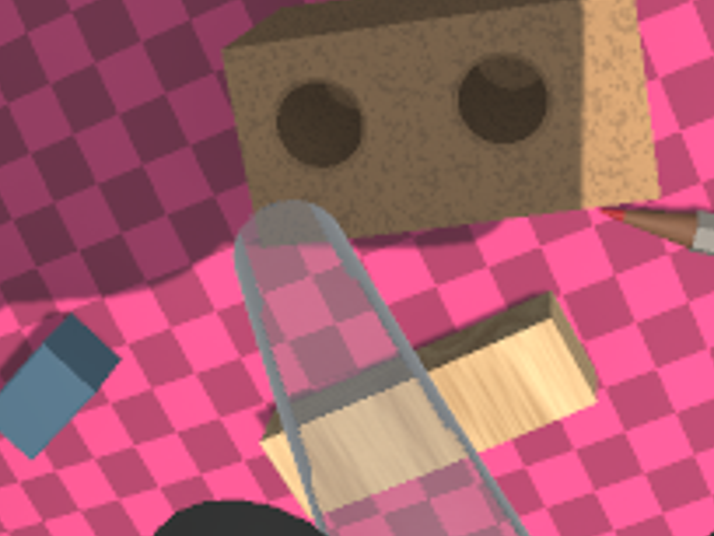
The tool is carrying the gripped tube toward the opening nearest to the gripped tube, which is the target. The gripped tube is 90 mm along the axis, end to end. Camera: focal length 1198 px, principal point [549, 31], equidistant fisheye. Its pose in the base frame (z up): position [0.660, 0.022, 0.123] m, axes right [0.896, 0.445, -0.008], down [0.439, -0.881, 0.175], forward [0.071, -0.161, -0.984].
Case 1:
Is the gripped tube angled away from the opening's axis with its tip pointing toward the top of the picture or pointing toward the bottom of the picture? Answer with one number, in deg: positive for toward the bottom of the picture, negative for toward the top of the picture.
0
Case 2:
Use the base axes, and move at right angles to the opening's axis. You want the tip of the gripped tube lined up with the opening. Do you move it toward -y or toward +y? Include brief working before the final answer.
Move to the right ≈ -7.8 mm, along [0.90, 0.44, 0.00]
Move toward the bottom of the picture ≈ 0.2 mm, along [0.44, -0.90, 0.00]
y: -7.8 × 0.44 + 0.2 × -0.9 = -3.6 mm
So: -y
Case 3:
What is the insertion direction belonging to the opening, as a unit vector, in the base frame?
[0.00, 0.00, -1.00]
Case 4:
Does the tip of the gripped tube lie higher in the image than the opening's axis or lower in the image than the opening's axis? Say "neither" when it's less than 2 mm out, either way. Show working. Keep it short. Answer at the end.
Tip at [289, 252], opening at [318, 126]
Gap along the axis ≈ 57.1 mm
Pushed straight in, it lands at [366, 126]
Its miss has a component of 1.3 px toward the top of the picture
Scale that way ≈ 6.08 px/mm
Offset = 1.3 / 6.08 = 0.2 mm
So: neither
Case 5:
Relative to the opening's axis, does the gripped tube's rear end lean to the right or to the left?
right
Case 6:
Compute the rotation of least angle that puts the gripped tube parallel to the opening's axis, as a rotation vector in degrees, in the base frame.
[10, -18, 0]
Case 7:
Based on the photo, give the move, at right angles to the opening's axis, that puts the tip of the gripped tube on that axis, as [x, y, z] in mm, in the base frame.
[-6.9, -3.7, 0.0]
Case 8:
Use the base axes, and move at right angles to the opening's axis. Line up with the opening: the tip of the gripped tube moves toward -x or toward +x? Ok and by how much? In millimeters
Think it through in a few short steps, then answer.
Move to the right ≈ -7.8 mm, along [0.90, 0.44, 0.00]
Move toward the bottom of the picture ≈ 0.2 mm, along [0.44, -0.90, 0.00]
x: -7.8 × 0.9 + 0.2 × 0.44 = -6.9 mm
So: -x, 6.9 mm
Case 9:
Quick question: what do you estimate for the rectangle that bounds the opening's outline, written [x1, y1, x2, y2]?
[275, 83, 361, 169]
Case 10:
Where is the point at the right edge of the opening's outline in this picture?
[361, 127]
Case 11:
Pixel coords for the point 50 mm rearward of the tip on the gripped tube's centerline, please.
[386, 466]
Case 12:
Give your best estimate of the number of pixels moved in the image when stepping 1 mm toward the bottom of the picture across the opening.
6.1
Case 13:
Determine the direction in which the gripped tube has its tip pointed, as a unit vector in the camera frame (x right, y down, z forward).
[-0.34, -0.16, 0.93]
